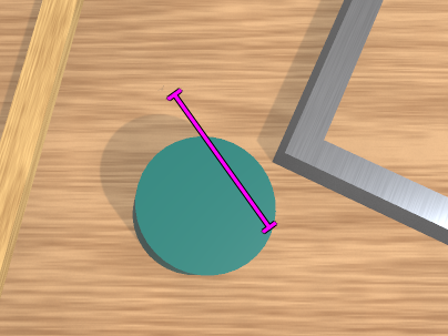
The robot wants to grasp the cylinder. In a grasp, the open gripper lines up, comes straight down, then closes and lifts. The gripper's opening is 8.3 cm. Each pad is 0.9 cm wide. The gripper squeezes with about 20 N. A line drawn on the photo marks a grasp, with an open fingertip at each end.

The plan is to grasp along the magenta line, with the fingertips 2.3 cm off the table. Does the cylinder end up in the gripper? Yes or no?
No
